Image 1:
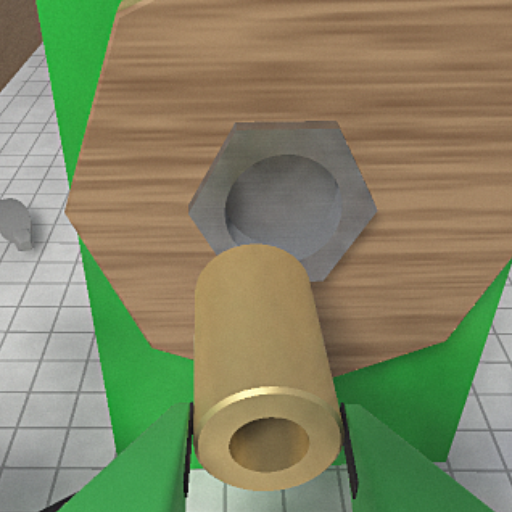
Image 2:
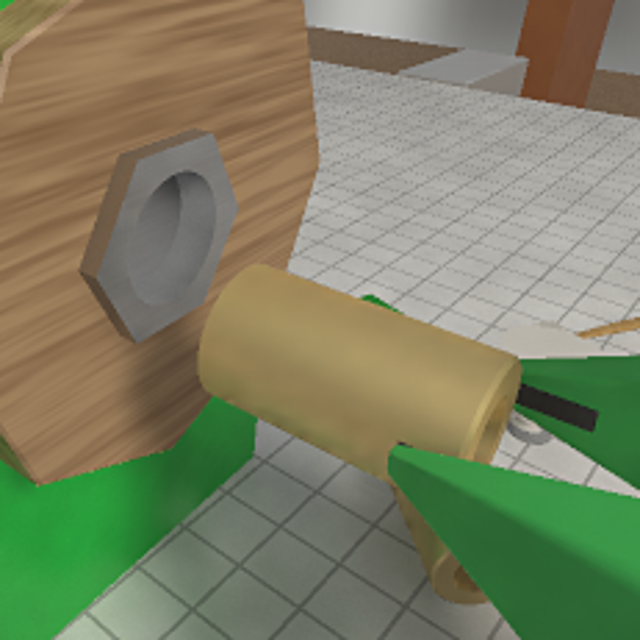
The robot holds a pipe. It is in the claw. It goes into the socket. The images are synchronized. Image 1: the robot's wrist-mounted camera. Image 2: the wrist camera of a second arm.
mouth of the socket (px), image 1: [283, 212]
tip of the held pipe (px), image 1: [252, 295]
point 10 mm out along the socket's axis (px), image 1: [286, 228]
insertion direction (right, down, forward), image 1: [-0.03, -0.66, 0.75]
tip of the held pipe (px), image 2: [240, 330]
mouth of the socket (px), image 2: [174, 239]
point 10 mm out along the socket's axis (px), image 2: [205, 250]
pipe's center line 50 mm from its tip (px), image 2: [452, 421]
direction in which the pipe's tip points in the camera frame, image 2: [-0.75, -0.32, 0.57]
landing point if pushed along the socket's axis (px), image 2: [146, 289]
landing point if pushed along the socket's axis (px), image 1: [247, 243]
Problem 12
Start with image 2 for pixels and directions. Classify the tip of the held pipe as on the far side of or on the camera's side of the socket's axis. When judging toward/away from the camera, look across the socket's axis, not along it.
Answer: camera's side
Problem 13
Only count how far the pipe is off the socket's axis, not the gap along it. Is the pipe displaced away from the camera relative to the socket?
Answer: No
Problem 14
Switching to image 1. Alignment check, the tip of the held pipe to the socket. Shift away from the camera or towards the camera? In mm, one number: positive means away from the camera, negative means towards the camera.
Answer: -8.4
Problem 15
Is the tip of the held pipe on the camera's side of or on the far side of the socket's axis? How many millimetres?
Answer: far side, 8.4 mm
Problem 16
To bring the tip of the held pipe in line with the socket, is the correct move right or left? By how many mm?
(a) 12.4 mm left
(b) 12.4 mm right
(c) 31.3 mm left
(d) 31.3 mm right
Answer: b
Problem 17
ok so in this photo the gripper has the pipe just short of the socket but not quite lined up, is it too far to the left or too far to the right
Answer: too far to the left
